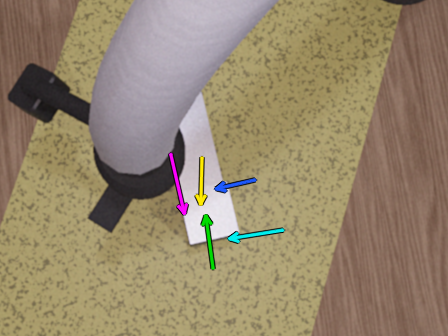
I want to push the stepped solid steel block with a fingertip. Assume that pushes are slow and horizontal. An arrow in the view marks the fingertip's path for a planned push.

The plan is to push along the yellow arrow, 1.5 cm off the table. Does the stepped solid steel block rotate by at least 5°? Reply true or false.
false
